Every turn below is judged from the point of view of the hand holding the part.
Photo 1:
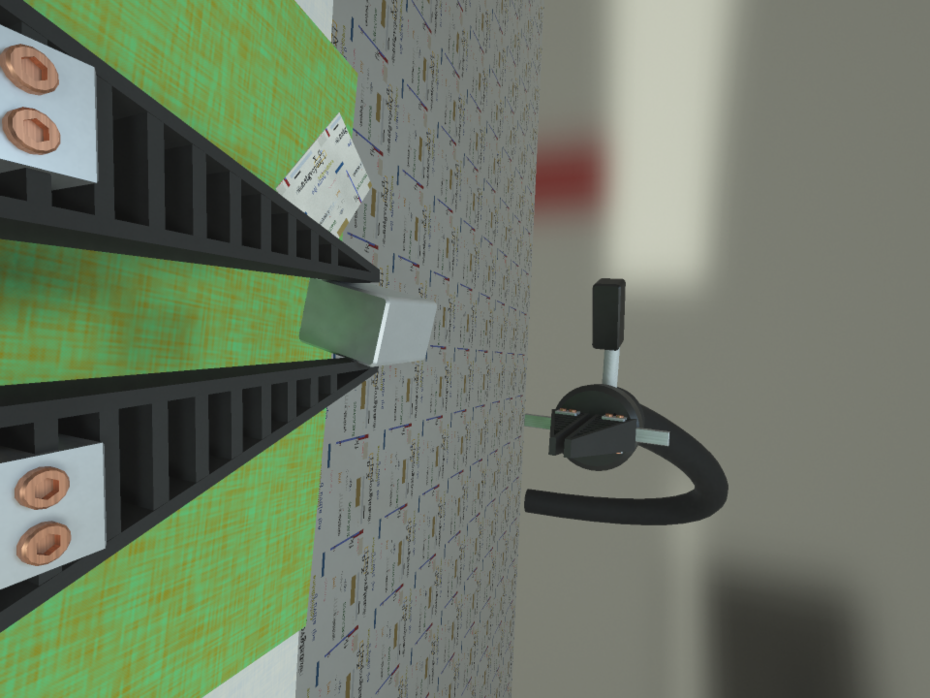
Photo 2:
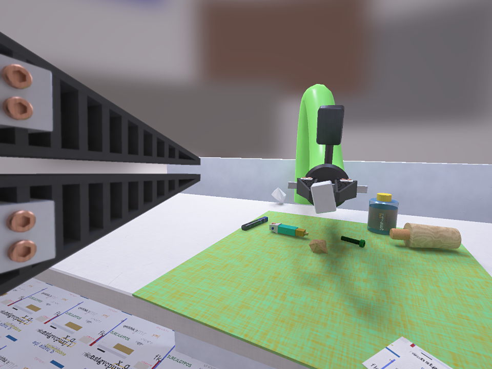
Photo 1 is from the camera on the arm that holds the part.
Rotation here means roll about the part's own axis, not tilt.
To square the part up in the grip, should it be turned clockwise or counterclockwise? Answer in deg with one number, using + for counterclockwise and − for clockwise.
14
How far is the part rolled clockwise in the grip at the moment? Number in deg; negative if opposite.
14
